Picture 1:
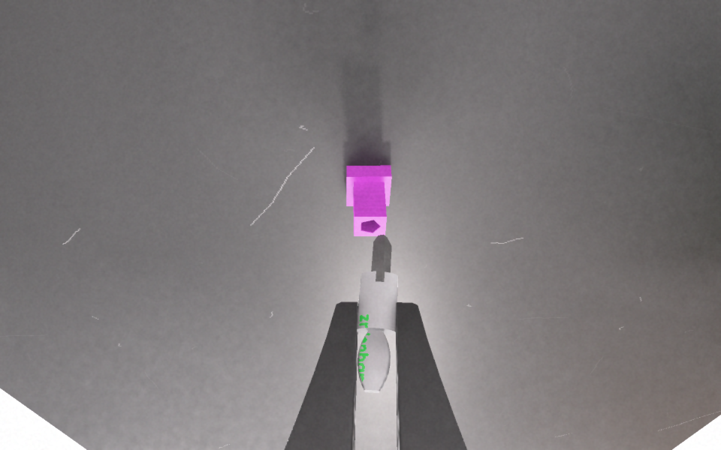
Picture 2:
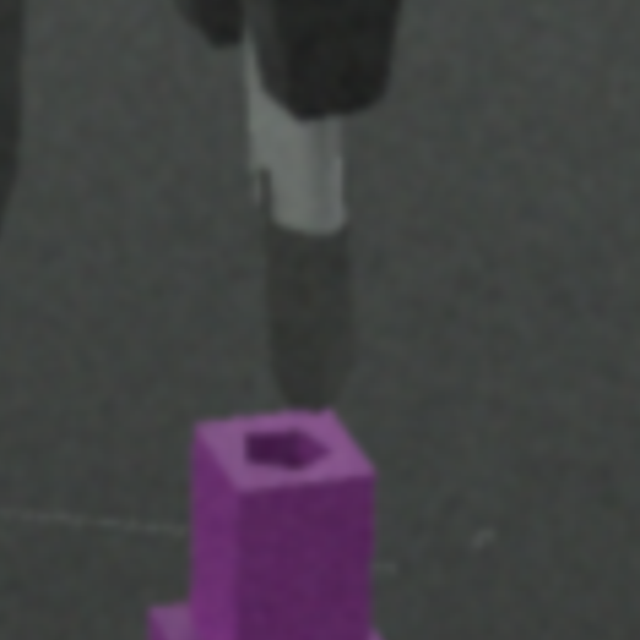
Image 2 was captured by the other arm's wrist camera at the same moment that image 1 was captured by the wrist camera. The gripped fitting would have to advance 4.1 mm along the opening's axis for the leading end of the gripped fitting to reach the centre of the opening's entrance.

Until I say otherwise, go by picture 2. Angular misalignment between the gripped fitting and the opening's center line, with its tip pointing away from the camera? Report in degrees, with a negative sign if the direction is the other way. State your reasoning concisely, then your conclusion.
If it were straight, the gripped fitting would be seen about 64° from end-on
It's seen about 68° from end-on
Its back end leans 68 - 64 = 4° farther from the camera, so its tip points closer to the camera
Answer: -4

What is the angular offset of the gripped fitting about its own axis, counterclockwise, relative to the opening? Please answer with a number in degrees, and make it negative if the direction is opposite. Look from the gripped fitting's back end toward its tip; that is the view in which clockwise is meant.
2

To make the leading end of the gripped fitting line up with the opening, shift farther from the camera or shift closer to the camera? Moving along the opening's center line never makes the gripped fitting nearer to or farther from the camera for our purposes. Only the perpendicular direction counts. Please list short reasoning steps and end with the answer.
Picture 2: tip at (311,407), opening at (283,448)
Picture 1: tip at (382,237), opening at (369,226)
Let g be the gap along the axis, d the offset away from picture 2's camera, and s the offset to the right in picture 2
s ≈ 1.6 mm
In picture 2 it looks 2.4 mm out along the axis: 0.89 g + 0.45 d = 2.4
In picture 1 it looks 3.2 mm across the axis (right is positive): -0.92 d + 0.38 s = 3.2
Solving: g = 4.1 mm, d = -2.8 mm
Answer: farther

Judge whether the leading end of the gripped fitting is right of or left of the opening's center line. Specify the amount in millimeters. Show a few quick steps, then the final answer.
Tip at (311,407), opening at (283,448)
Gap along the axis ≈ 4.1 mm
Pushed straight in, it lands at (309,471)
Its miss has a component of 26.4 px right
Scale that way ≈ 17.01 px/mm
Offset = 26.4 / 17.01 = 1.6 mm
Answer: right, 1.6 mm

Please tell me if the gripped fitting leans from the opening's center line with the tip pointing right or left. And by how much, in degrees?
right, 5°

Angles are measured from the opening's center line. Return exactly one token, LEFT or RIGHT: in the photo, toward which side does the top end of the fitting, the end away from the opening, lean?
LEFT

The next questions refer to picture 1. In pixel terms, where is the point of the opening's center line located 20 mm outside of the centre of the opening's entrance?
(372,288)

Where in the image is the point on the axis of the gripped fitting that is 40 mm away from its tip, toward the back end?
(372,381)

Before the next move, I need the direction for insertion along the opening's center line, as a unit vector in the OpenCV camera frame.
[-0.02, -0.77, 0.64]

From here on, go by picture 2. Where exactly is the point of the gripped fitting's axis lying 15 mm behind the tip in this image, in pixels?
(296,159)

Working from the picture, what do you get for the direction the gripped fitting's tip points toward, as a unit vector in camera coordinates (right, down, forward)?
[0.07, 0.97, 0.25]

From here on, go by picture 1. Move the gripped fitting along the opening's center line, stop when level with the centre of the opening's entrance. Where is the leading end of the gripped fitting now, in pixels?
(381,225)
